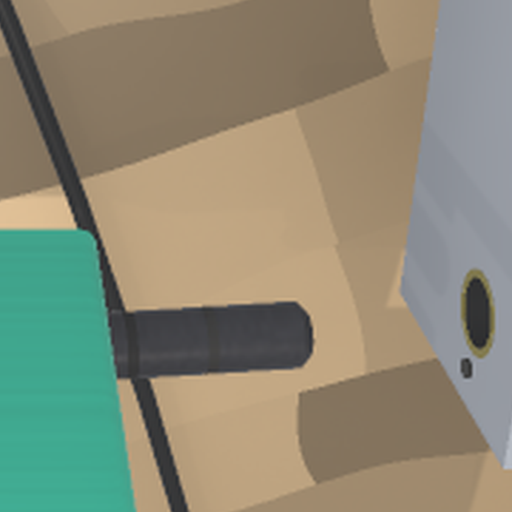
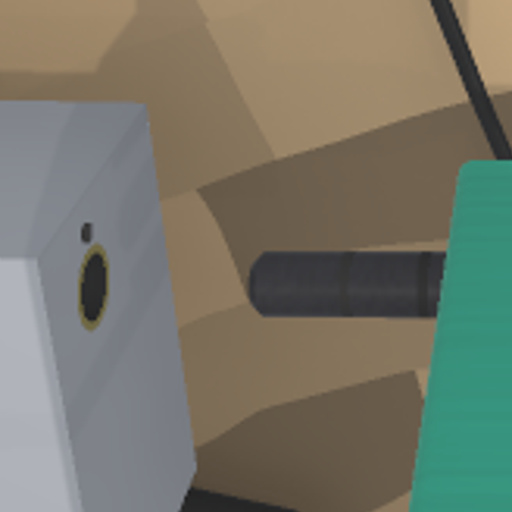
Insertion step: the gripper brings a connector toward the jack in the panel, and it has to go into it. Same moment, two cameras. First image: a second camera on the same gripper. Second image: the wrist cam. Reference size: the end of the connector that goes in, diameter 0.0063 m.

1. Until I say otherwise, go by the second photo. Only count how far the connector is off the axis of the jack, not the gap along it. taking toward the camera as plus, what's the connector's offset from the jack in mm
+1.4 mm
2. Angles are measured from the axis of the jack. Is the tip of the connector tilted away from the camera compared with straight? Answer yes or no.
yes
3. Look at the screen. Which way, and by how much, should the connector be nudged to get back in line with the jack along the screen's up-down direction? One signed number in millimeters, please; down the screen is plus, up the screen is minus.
+0.7 mm
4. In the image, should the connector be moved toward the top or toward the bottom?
Bottom
